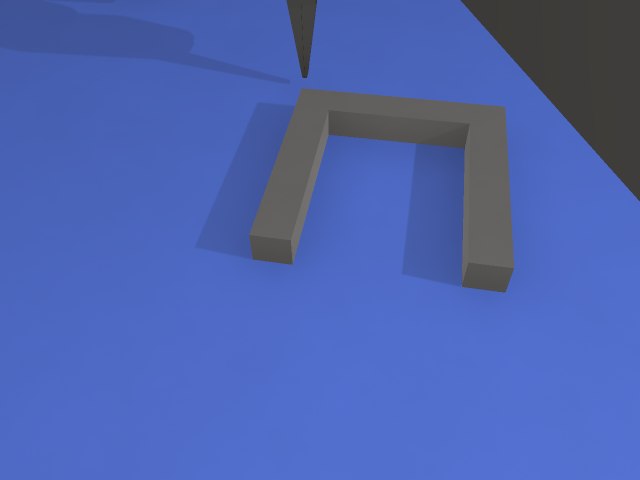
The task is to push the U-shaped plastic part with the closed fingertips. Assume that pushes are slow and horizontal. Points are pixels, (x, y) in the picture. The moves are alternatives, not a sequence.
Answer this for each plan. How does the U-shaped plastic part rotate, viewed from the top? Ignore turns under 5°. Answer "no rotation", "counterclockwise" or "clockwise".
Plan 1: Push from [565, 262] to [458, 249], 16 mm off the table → clockwise
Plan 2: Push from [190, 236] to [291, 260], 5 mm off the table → counterclockwise
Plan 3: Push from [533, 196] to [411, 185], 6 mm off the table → clockwise
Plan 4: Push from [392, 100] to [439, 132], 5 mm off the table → clockwise
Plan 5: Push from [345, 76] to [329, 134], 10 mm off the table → counterclockwise
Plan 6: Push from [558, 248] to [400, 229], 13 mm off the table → clockwise
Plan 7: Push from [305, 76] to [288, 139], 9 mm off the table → counterclockwise
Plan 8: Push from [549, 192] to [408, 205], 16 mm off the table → clockwise
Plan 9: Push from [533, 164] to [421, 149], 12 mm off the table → counterclockwise
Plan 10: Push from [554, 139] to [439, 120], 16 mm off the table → counterclockwise
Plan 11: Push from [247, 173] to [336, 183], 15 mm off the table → counterclockwise
